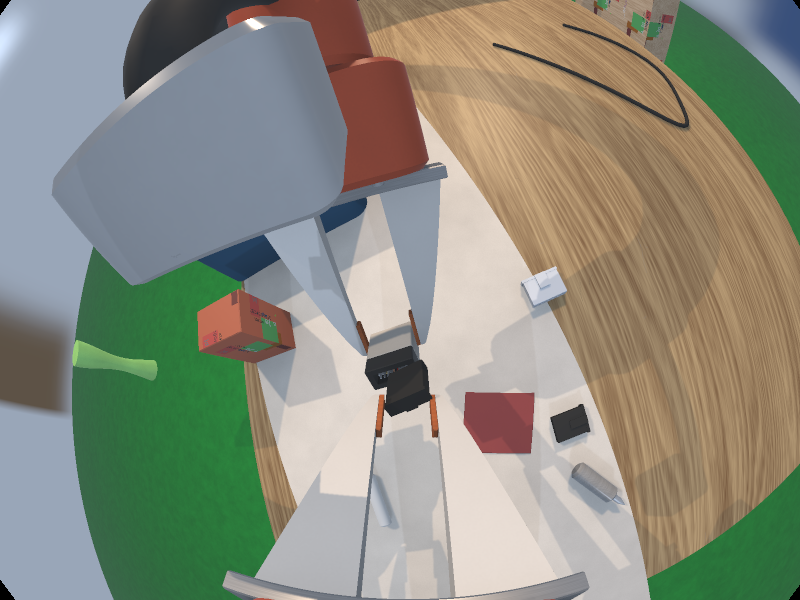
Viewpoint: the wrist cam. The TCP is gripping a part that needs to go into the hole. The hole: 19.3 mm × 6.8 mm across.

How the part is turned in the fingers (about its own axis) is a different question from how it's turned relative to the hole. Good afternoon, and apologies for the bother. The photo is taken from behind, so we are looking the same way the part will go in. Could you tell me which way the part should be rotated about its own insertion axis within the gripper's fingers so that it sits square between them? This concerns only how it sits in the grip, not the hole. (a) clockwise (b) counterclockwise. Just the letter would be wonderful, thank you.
a
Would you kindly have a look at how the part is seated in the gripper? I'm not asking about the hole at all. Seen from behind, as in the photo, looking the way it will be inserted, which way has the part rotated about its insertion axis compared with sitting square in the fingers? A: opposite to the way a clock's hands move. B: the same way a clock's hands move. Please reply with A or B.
A
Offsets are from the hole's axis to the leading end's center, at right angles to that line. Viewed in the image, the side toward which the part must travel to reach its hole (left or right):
Left
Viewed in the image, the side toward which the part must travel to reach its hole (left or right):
Left
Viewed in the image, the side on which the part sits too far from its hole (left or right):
Right
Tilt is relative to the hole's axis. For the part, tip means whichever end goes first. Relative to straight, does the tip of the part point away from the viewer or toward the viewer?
away
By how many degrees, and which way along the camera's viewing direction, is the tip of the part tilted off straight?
5° away from the camera
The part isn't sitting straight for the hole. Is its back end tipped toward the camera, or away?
Toward
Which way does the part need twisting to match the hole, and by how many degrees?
Clockwise, 9°
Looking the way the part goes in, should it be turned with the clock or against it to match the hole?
With it
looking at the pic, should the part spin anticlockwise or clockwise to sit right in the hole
clockwise
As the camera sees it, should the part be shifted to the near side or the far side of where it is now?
the far side
